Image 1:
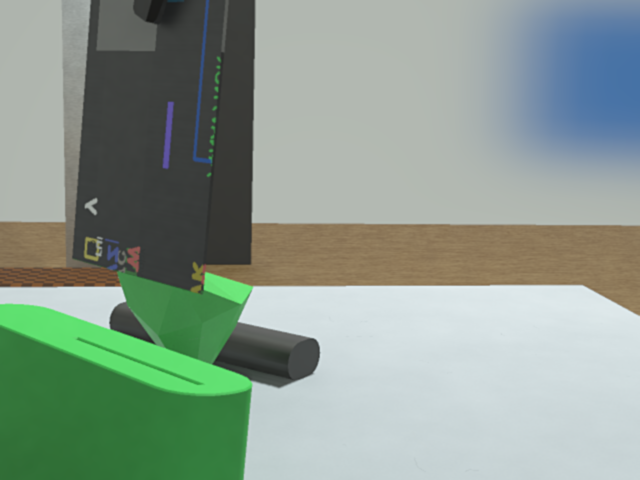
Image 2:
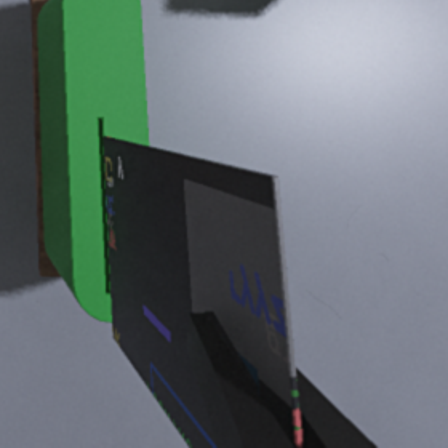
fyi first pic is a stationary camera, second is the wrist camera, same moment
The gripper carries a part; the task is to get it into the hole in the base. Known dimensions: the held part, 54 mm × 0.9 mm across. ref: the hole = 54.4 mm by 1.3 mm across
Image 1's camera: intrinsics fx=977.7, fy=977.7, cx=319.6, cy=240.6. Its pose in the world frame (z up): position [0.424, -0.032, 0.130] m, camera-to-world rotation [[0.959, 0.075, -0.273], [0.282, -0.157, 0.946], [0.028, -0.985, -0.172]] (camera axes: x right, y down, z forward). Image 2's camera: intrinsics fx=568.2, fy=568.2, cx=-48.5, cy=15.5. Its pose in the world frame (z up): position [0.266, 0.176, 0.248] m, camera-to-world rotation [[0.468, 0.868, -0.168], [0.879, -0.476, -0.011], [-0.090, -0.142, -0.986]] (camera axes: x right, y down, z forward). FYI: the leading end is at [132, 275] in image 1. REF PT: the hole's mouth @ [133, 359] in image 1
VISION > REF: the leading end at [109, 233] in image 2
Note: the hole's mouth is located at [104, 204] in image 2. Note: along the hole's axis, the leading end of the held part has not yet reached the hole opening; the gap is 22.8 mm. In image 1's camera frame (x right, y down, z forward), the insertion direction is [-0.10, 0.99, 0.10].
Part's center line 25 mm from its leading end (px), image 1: [140, 175]
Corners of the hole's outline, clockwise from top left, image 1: [75, 338], [79, 338], [199, 382], [195, 383]
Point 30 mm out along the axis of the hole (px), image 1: [142, 244]
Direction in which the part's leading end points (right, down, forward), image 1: [-0.10, 0.99, 0.10]
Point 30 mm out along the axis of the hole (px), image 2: [134, 224]
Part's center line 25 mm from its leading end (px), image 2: [138, 258]
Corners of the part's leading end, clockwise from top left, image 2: [103, 140], [106, 140], [115, 331], [112, 331]
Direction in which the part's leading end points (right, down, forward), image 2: [-0.01, 0.14, 0.99]
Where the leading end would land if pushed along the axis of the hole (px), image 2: [89, 217]
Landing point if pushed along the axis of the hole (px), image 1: [125, 364]
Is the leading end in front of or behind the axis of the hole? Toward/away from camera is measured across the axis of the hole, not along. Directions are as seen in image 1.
In front
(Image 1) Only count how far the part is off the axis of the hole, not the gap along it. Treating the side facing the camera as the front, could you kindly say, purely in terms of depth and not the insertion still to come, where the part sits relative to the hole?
In front of it
